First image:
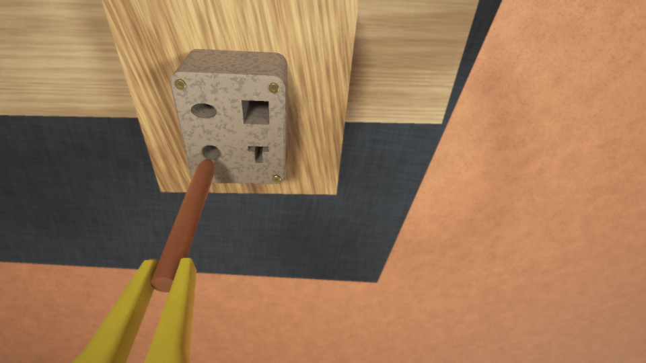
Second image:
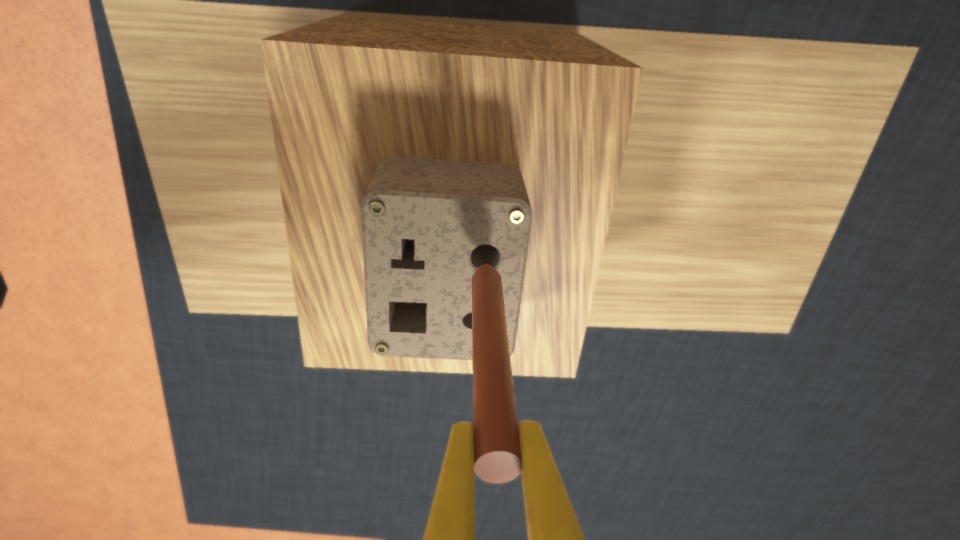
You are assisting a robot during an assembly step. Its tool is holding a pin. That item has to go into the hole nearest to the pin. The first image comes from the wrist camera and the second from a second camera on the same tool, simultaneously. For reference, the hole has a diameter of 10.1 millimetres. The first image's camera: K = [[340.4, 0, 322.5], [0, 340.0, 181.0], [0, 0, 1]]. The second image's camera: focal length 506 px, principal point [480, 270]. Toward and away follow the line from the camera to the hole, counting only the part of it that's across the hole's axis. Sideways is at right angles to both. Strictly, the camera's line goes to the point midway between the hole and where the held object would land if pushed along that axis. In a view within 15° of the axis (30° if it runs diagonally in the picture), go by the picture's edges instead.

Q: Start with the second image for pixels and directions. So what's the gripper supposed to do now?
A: It's lined up and straight, so guide it straight in.
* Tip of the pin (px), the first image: [208, 163]
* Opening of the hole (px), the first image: [211, 153]
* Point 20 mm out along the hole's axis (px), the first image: [203, 175]
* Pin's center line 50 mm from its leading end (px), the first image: [183, 232]
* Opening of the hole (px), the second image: [485, 258]
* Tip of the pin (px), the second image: [485, 271]
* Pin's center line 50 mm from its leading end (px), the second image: [492, 376]
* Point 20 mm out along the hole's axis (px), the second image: [487, 290]
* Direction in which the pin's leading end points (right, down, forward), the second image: [-0.02, -0.50, 0.86]
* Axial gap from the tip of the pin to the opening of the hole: 9 mm
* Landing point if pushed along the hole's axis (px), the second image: [485, 258]
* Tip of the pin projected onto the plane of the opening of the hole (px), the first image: [211, 153]
